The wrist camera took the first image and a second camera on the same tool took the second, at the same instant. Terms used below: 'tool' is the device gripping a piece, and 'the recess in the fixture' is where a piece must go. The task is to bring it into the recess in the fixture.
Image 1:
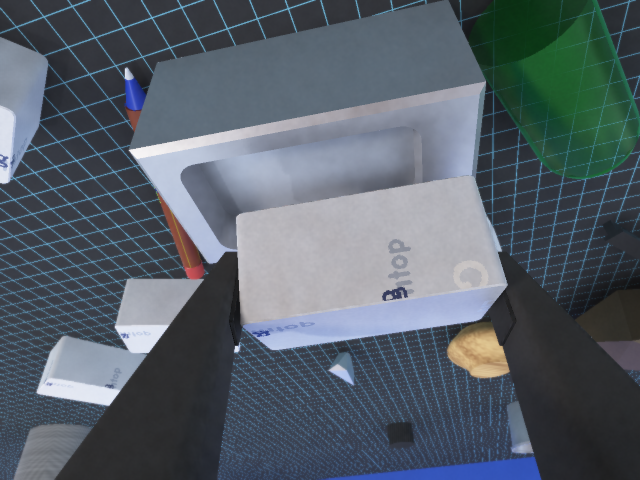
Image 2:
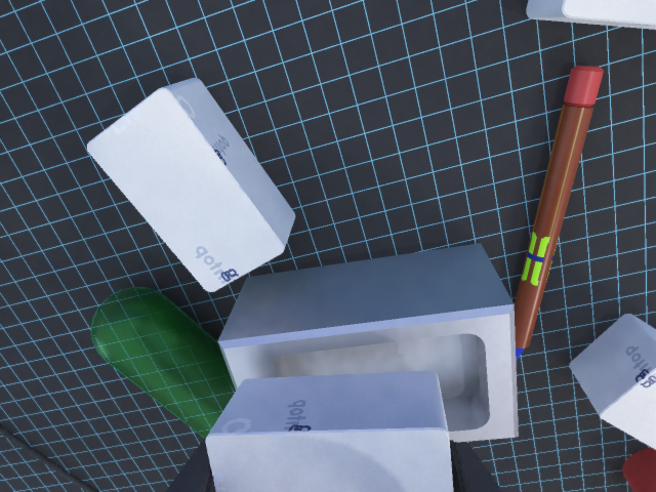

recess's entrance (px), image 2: [382, 393]
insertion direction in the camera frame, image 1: [-0.04, -0.79, 0.61]
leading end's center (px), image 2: [341, 423]
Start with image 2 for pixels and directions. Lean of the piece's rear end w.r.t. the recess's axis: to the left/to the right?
left
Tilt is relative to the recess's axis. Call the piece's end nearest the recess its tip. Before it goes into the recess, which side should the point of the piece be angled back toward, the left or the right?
It should be angled back toward the left.
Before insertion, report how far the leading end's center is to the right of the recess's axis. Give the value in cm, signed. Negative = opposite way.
-1.2
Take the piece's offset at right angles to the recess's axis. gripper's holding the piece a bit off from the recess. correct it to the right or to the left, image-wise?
to the right
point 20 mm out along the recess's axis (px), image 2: [385, 449]
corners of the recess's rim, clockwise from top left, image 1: [172, 168], [421, 122], [423, 221], [225, 252]
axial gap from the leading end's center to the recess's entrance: 1.1 cm
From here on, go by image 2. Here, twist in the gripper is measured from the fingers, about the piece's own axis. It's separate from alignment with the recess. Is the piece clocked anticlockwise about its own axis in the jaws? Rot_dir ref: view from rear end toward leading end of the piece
yes
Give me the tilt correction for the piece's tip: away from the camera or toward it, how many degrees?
Toward the camera, 13°
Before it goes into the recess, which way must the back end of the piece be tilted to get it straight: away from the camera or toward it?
The back end must be tilted 13° away from the camera.
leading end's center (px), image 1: [356, 222]
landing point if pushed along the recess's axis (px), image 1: [352, 191]
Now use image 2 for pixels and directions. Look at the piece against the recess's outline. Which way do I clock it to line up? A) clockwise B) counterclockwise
B
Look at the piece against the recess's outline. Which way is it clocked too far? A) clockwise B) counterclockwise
A
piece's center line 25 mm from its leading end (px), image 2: [329, 489]
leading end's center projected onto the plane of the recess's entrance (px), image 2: [343, 395]
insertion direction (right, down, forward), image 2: [0.07, -0.43, 0.90]
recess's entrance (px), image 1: [308, 196]
